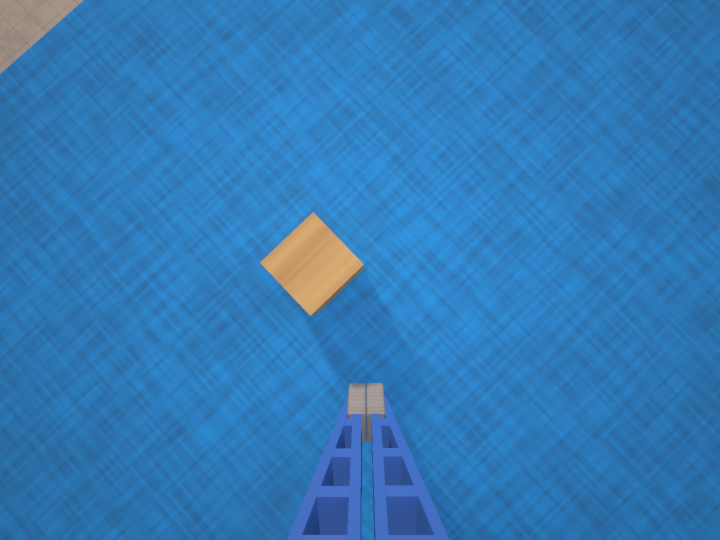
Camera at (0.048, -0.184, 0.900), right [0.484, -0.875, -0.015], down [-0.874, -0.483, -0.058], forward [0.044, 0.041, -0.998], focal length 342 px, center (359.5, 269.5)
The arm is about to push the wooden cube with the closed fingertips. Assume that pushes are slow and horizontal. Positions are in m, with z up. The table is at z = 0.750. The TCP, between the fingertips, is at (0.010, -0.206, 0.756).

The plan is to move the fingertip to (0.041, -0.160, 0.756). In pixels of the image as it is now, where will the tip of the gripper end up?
(306, 275)

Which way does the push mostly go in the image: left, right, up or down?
up

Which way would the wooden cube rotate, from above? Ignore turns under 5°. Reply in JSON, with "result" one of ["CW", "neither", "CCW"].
{"result": "CW"}

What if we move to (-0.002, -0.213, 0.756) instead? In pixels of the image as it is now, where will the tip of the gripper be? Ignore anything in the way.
(366, 430)

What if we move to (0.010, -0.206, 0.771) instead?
(366, 409)
